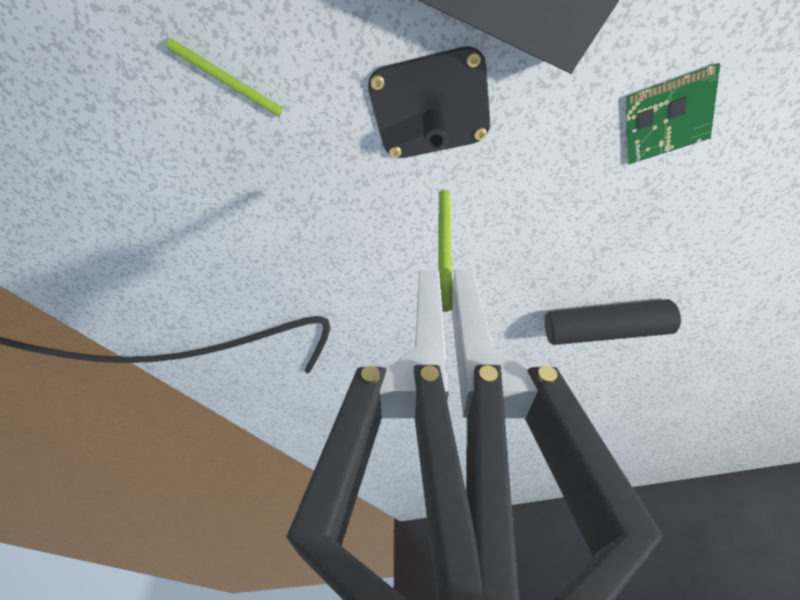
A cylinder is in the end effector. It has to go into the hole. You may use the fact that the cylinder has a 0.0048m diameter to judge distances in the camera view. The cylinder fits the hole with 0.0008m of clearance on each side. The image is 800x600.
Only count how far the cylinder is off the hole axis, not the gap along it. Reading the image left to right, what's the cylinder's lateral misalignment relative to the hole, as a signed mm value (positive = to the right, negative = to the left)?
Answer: +0.9 mm

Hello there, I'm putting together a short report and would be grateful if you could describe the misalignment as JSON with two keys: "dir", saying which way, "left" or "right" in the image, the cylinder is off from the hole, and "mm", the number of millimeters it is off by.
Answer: {"dir": "right", "mm": 0.9}

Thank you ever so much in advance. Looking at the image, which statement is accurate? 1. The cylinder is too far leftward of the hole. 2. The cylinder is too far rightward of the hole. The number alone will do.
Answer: 2

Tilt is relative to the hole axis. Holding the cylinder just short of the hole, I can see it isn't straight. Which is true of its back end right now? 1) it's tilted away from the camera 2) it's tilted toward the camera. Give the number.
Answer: 1

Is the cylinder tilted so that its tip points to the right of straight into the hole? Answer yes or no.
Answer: yes

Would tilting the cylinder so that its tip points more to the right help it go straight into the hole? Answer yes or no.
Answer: no
